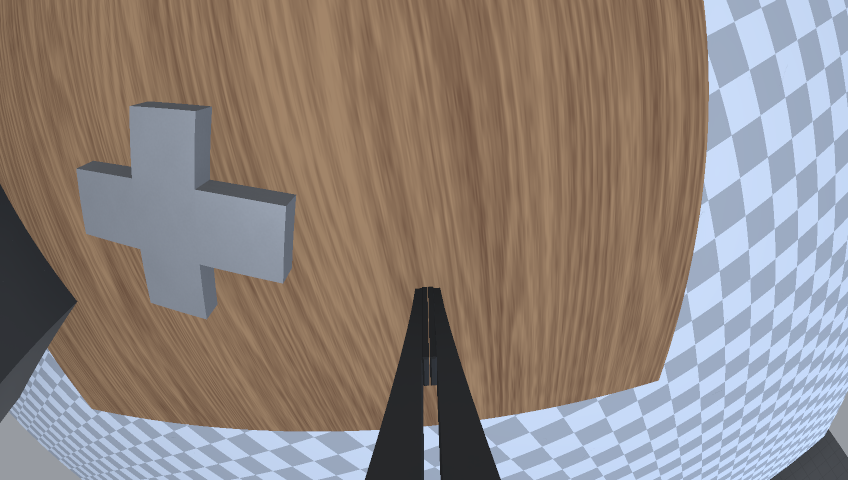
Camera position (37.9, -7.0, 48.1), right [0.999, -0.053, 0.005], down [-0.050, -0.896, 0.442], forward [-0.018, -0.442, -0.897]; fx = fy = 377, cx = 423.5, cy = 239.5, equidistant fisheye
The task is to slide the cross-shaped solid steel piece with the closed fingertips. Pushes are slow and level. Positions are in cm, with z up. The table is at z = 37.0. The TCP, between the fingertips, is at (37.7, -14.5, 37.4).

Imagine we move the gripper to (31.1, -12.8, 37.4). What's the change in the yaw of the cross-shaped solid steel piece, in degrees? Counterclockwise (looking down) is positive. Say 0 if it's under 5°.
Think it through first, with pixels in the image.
The push goes from (428, 299) to (238, 263).
In the image, it goes mostly left.
The center of mass is at (172, 215).
The push's line passes below the center of mass.
Pushing left, below the center of mass, turns it clockwise.
Answer: -6
